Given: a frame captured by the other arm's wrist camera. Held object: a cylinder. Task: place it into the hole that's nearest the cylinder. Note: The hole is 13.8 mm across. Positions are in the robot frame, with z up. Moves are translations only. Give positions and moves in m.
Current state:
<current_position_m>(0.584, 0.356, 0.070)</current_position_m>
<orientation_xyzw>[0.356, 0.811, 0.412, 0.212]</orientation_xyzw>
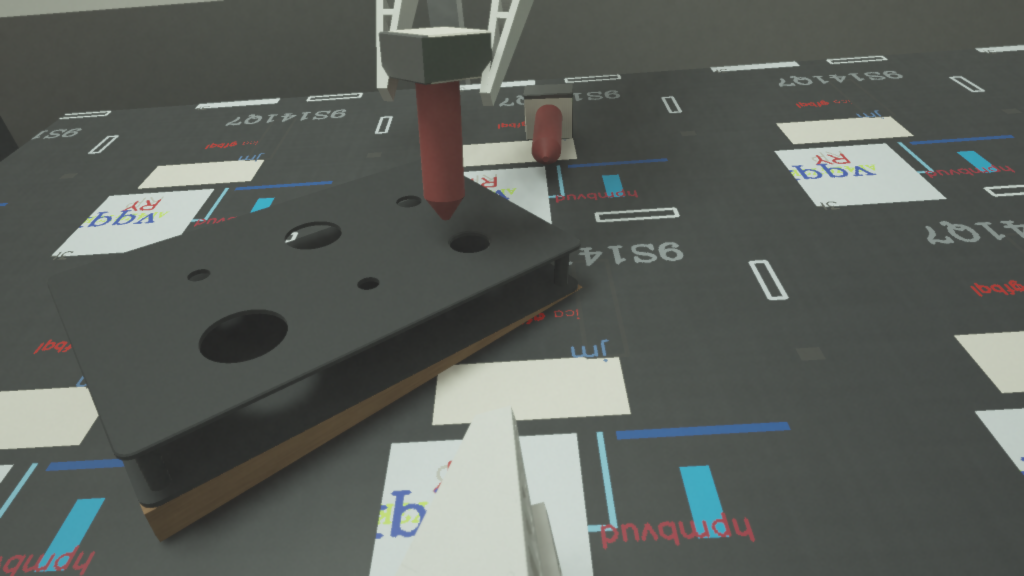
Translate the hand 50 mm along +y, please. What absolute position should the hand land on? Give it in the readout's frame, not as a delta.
(0.584, 0.406, 0.070)
